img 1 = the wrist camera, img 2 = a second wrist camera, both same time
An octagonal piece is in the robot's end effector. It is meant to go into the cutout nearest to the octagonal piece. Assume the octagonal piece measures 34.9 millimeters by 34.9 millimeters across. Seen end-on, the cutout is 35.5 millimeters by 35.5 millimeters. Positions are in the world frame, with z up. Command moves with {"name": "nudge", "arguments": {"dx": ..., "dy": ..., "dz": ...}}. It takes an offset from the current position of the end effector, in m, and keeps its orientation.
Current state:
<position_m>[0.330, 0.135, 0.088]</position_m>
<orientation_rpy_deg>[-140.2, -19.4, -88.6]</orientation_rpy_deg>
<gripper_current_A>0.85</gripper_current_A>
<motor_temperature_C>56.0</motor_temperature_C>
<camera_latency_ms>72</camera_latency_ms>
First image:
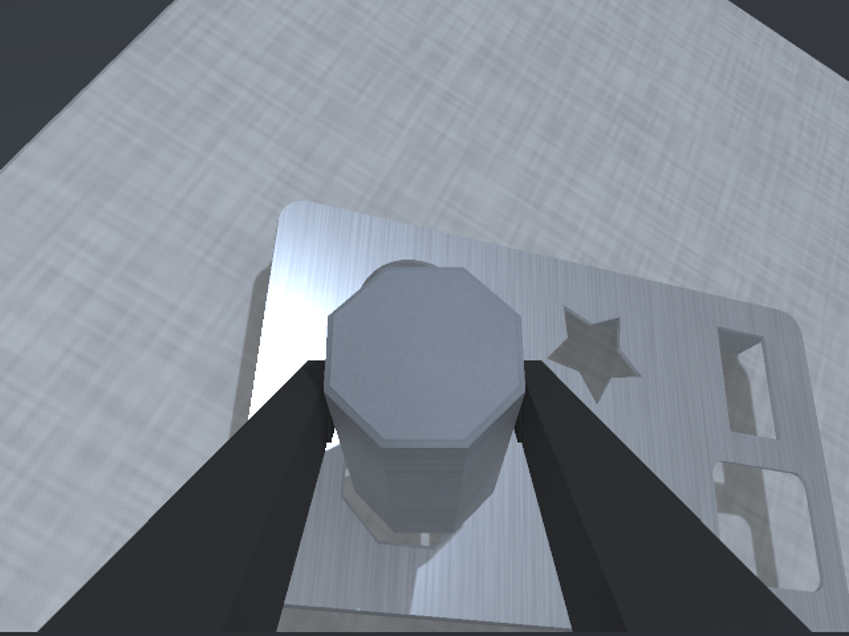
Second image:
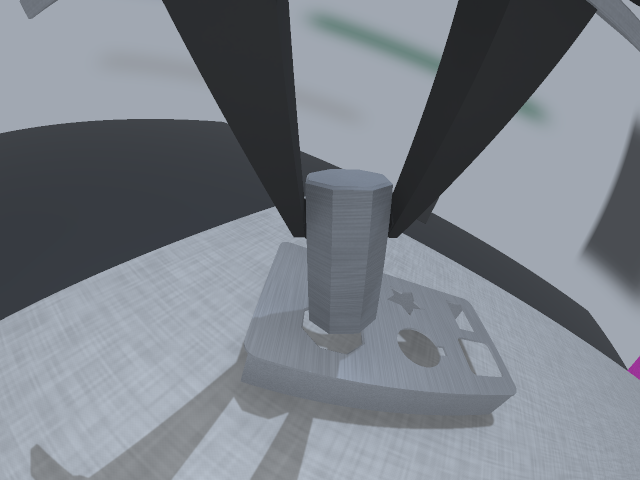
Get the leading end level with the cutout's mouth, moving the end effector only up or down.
{"name": "nudge", "arguments": {"dx": 0.000, "dy": 0.000, "dz": -0.012}}
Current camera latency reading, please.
72 ms
